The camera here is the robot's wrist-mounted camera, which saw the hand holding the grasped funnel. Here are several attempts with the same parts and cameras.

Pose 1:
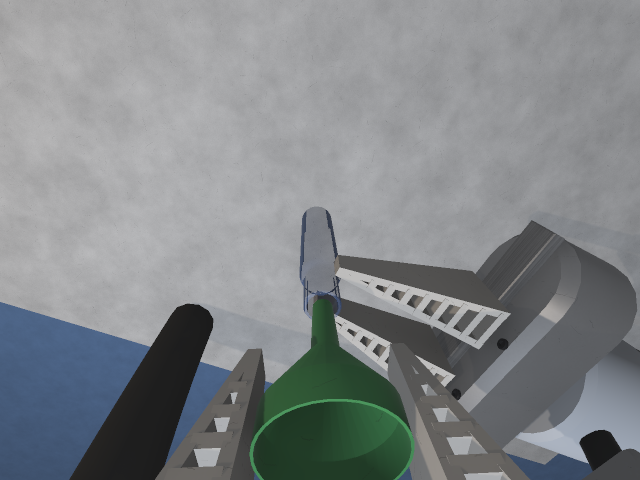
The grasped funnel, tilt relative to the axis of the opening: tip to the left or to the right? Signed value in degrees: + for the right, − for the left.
0
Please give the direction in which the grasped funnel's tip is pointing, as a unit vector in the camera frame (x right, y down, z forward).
[-0.03, -0.42, 0.91]

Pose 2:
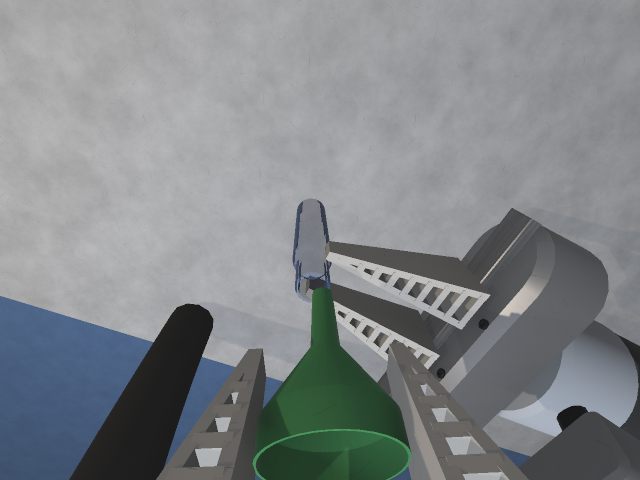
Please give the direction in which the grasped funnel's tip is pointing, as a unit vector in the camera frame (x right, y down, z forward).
[-0.04, -0.59, 0.81]

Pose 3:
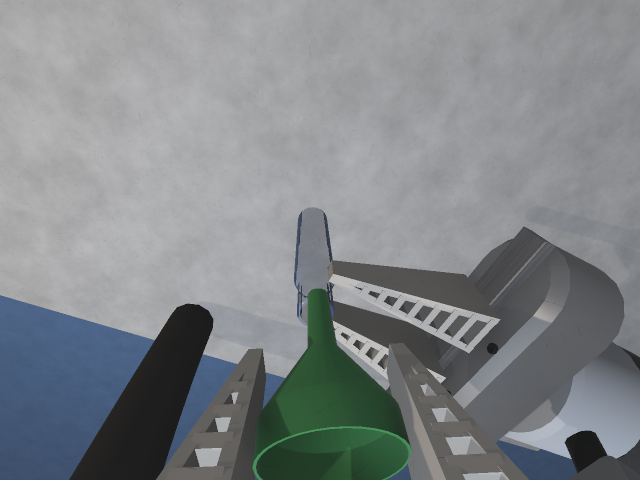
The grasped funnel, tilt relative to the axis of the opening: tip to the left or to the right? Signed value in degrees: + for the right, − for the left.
-2
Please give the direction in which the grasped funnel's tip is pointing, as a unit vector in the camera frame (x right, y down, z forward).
[-0.07, -0.58, 0.81]
